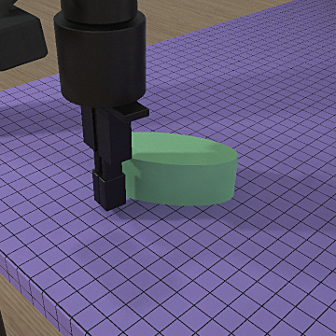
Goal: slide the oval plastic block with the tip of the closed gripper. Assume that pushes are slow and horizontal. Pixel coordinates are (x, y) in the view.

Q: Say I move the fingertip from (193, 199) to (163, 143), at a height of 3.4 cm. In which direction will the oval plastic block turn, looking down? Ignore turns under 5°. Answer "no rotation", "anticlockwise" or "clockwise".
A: anticlockwise
